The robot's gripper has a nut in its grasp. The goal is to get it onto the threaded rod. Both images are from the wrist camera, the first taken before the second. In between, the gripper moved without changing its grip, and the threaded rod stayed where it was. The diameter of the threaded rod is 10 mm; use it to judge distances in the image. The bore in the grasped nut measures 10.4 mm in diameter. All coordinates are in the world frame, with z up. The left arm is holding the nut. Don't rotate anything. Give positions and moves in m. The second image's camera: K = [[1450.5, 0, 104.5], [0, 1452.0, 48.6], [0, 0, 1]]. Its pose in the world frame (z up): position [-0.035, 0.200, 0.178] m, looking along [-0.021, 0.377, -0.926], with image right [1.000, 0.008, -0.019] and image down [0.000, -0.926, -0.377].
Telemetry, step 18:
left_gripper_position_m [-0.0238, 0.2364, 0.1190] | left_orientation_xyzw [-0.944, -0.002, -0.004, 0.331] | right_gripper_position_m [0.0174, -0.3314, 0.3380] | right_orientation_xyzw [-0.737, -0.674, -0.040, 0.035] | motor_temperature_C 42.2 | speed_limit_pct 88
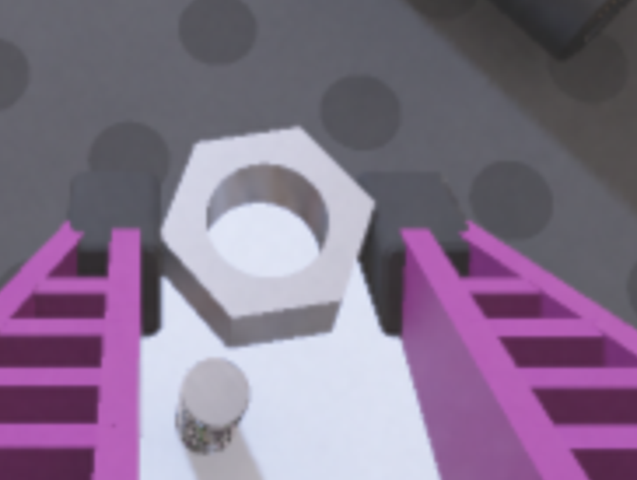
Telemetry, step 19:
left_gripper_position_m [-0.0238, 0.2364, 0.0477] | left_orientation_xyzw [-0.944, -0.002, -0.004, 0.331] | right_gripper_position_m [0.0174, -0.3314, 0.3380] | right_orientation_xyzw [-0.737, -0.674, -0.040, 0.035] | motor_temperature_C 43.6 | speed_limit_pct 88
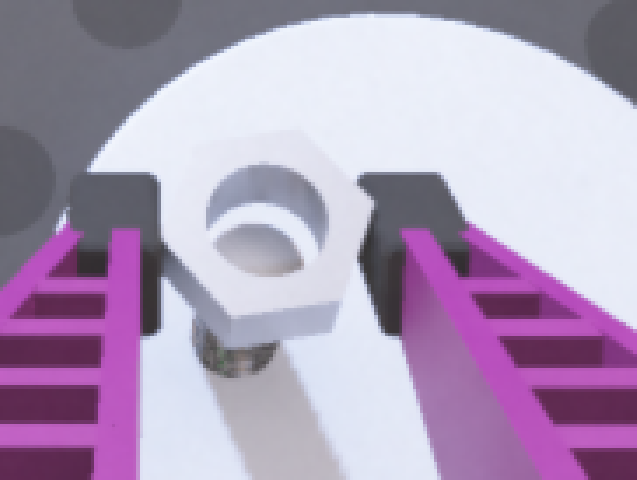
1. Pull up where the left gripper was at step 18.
[-0.0238, 0.2364, 0.1190]
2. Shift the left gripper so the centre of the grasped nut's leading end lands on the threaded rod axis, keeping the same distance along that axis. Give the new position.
[-0.0239, 0.2365, 0.0477]
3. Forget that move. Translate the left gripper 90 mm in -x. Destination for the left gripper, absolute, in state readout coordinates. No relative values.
[-0.1138, 0.2364, 0.0477]
